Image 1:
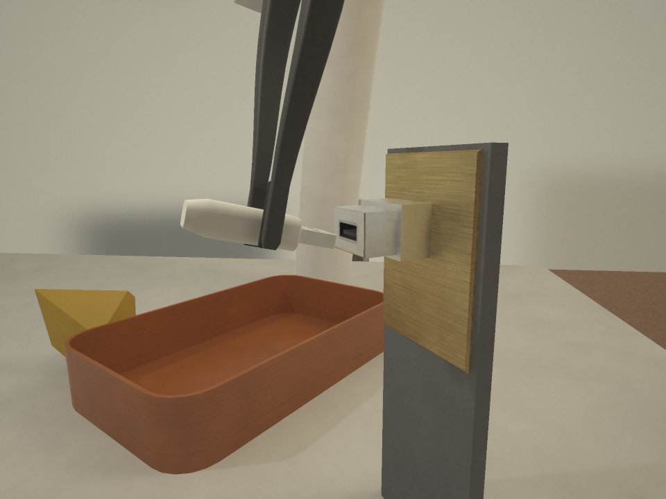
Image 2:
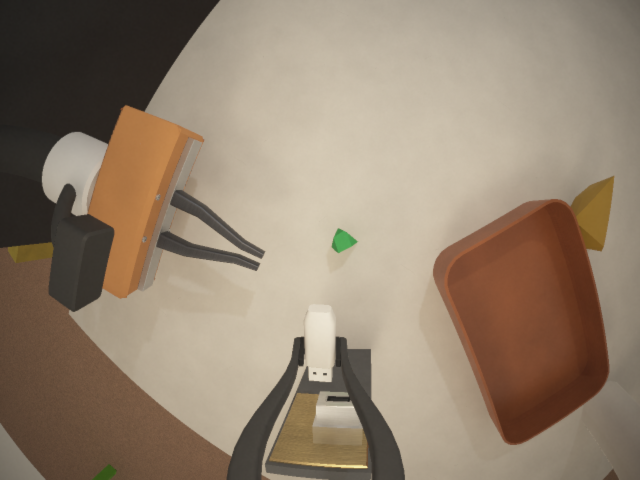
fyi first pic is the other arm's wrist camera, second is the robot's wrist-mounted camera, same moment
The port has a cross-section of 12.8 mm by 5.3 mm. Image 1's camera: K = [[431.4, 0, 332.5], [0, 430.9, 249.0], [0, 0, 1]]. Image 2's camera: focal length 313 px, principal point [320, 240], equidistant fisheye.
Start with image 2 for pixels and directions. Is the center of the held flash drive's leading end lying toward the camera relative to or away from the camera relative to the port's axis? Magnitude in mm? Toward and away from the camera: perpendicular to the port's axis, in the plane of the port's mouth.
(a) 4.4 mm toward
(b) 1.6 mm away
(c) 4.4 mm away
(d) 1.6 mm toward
b
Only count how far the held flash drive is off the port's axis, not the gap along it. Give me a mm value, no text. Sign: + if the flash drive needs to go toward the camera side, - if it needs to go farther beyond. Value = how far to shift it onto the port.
1.6
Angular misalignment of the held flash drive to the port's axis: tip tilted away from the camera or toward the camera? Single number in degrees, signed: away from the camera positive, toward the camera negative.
14
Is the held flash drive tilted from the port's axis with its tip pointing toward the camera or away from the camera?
Away
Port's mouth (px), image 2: [339, 398]
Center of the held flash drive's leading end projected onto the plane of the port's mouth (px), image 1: [361, 236]
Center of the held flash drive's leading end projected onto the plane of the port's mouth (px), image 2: [321, 397]
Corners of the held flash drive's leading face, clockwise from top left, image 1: [322, 229], [337, 234], [334, 249], [319, 243]
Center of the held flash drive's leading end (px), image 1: [328, 239]
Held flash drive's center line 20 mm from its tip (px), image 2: [320, 349]
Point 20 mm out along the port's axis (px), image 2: [338, 367]
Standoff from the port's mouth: 12.4 mm
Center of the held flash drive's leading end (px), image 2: [320, 378]
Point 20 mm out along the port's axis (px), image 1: [294, 235]
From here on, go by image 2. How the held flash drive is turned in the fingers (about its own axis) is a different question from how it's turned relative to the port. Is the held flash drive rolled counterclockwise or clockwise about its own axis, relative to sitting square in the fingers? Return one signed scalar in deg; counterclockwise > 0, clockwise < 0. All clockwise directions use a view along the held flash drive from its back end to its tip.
-7
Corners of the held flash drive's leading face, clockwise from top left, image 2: [310, 375], [332, 376], [331, 382], [308, 380]
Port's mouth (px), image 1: [347, 231]
